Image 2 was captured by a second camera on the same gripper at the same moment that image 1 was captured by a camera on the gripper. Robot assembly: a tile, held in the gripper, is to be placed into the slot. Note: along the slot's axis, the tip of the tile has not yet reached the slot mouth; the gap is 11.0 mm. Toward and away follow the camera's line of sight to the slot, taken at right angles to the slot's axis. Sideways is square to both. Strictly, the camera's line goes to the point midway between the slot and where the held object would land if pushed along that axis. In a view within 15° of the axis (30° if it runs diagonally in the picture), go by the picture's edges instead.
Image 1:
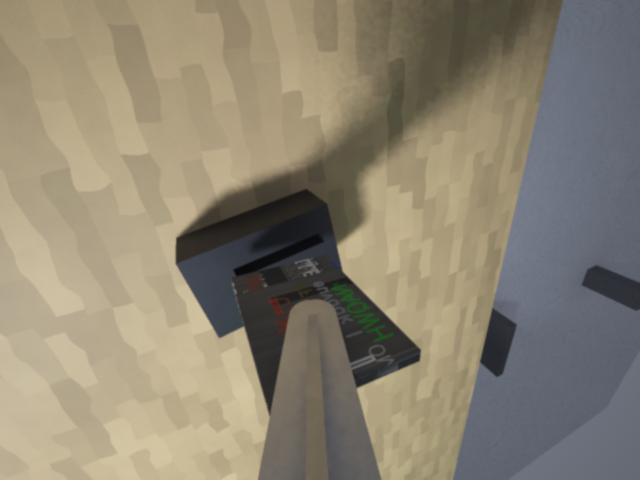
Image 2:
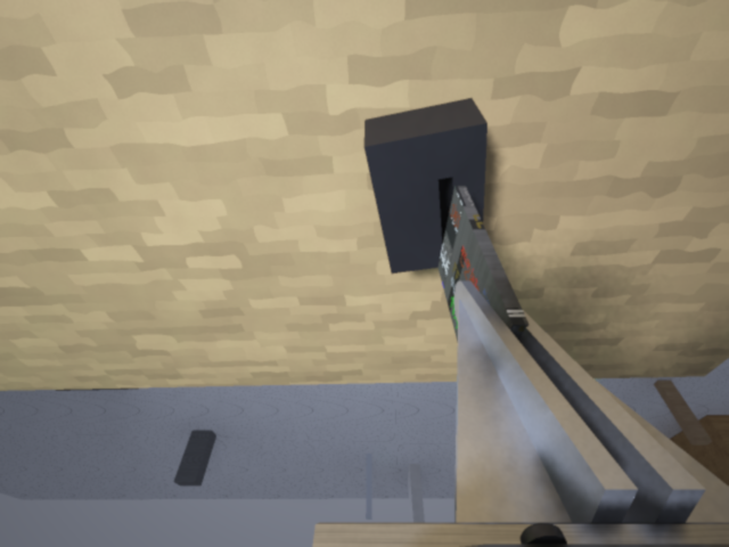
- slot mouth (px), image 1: (280, 254)
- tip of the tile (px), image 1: (281, 269)
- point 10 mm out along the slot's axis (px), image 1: (287, 264)
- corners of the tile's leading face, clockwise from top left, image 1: (230, 277), (325, 254), (326, 262), (232, 285)
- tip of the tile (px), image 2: (450, 231)
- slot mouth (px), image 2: (447, 221)
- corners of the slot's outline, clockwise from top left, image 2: (438, 179), (452, 176), (455, 256), (443, 258)
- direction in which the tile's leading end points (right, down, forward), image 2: [-0.03, -0.70, 0.72]
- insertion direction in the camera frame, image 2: [0.01, -0.70, 0.71]
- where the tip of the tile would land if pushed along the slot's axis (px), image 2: (446, 216)
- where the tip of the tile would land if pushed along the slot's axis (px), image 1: (274, 258)
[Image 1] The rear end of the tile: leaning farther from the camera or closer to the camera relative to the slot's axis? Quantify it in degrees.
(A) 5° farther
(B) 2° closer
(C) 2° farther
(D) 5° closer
B
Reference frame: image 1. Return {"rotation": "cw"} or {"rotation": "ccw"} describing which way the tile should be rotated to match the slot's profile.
{"rotation": "ccw"}
